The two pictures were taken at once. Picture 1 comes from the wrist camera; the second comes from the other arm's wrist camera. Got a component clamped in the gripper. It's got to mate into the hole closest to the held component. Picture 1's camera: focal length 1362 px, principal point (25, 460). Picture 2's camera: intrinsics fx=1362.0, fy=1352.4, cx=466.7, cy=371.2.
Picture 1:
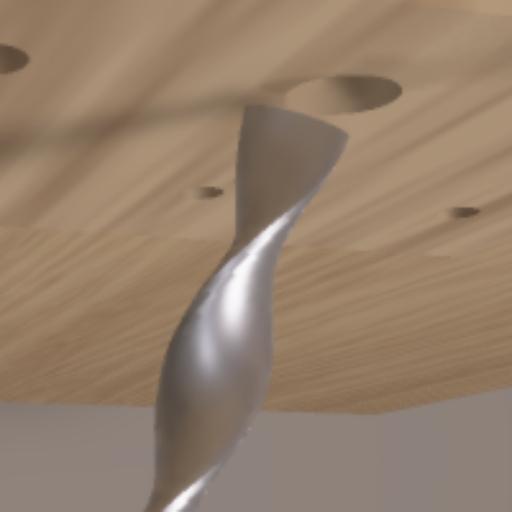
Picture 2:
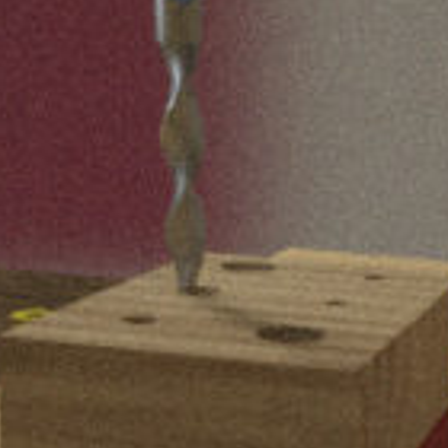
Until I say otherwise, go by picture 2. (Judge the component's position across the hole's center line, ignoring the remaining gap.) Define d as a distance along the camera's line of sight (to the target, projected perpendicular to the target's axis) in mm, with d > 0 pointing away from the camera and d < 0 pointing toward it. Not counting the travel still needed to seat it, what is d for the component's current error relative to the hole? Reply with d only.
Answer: -4.0
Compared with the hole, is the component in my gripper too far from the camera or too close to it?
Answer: It's too close to the camera.
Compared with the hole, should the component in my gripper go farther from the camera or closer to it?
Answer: It should go farther from the camera.
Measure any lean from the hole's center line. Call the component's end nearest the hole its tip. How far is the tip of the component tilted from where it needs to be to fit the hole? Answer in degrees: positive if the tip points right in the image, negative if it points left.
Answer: +2°
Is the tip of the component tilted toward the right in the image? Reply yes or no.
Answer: yes
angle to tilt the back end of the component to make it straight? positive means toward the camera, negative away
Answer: -18°
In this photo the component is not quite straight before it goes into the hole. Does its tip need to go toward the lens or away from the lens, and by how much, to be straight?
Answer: Toward the lens, 18°
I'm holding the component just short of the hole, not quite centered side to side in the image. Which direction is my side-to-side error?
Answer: Leftward.
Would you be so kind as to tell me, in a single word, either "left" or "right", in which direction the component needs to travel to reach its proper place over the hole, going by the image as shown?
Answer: right
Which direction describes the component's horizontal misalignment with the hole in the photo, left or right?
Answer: Left
